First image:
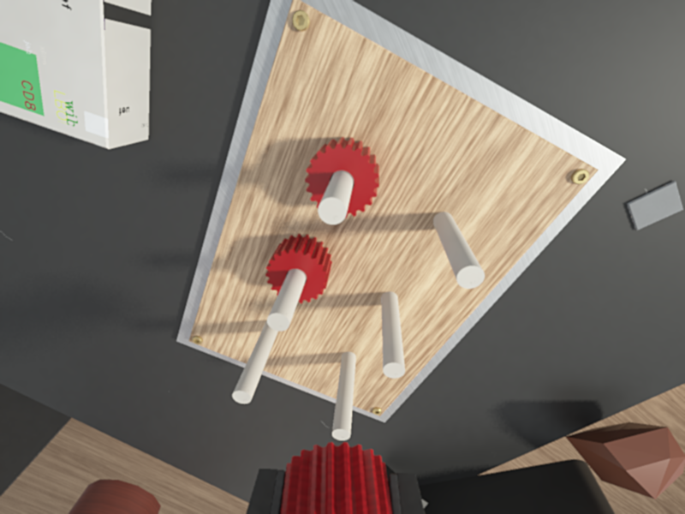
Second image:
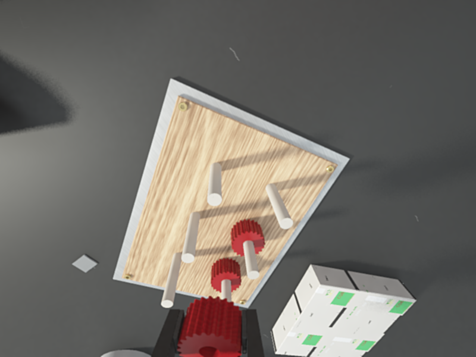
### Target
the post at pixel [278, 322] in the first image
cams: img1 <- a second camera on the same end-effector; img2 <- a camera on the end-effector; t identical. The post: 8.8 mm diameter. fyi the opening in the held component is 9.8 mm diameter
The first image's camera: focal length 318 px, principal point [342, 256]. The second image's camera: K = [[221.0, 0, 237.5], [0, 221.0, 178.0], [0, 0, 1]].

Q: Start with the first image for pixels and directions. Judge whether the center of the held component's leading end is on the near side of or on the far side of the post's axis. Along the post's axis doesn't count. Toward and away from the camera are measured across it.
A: Far side

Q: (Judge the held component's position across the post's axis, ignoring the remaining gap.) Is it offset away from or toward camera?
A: Away

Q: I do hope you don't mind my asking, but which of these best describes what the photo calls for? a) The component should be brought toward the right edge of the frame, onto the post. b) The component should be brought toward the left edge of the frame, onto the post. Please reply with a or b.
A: b

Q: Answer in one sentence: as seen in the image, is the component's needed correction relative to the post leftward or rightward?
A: Its needed correction is leftward.

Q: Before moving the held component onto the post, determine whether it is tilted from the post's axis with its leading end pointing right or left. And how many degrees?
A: Left, 7.0°

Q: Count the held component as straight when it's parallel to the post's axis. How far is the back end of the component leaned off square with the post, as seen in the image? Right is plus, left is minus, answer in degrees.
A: 7.0°
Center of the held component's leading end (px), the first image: [335, 471]
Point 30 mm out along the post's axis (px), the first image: [251, 388]
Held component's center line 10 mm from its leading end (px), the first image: [336, 511]
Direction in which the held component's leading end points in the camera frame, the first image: [-0.03, -0.48, 0.87]
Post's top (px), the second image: [253, 275]
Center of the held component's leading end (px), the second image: [214, 314]
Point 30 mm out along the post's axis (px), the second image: [260, 315]
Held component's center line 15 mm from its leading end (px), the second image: [210, 345]
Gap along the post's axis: 40 mm
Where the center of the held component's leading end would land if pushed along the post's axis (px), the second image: [215, 256]
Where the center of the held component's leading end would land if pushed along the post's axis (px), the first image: [346, 366]
